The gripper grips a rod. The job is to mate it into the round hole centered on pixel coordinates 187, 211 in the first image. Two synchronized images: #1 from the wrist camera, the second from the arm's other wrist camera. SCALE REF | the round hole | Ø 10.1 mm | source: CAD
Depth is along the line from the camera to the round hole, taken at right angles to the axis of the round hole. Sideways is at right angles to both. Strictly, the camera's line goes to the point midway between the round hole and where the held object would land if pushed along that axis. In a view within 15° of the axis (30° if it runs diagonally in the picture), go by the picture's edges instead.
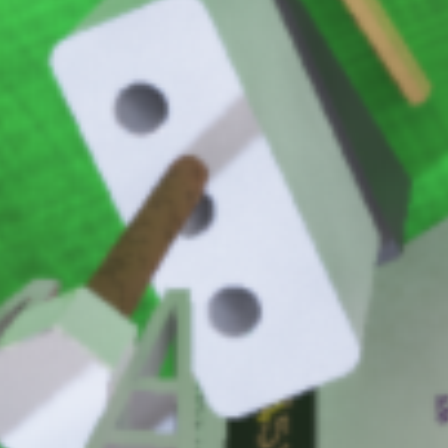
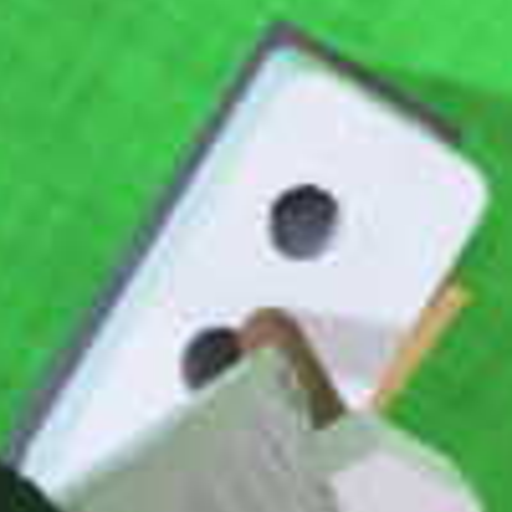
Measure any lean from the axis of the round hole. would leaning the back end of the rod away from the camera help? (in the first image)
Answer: yes
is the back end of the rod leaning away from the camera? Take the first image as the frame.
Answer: no
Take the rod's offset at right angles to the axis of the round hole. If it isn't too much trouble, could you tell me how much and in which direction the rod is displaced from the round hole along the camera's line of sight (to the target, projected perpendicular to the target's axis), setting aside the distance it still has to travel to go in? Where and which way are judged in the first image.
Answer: 6.8 mm toward the camera
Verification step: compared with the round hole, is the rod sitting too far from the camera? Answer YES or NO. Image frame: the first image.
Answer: NO
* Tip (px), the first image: (187, 177)
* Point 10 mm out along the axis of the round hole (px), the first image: (172, 243)
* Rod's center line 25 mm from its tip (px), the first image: (143, 244)
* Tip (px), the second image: (269, 338)
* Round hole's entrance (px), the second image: (220, 366)
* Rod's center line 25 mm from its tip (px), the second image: (301, 403)
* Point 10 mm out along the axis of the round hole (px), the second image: (221, 395)
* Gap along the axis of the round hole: 1.5 mm
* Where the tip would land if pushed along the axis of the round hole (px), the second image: (269, 334)
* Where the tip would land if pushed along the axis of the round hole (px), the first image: (189, 172)
